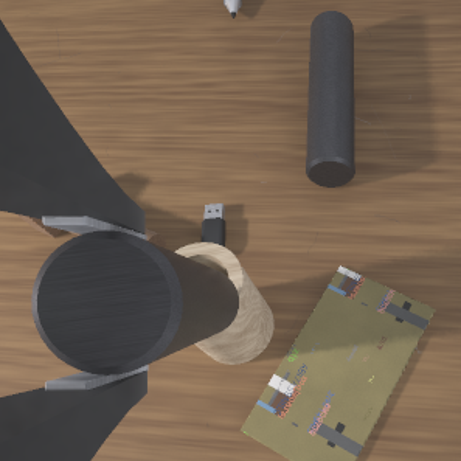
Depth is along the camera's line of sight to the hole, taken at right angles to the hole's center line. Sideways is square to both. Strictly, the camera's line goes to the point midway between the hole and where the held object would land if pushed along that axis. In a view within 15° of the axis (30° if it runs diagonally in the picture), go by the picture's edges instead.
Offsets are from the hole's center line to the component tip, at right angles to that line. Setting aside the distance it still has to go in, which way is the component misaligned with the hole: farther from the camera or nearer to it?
Nearer
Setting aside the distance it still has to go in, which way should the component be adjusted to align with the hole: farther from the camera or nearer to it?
Farther
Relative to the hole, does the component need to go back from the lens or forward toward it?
Back from the lens, 14.2 mm.
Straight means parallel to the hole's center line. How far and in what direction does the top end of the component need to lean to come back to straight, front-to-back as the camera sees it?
25° away from the camera
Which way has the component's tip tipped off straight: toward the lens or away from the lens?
Away from the lens, by 25°.
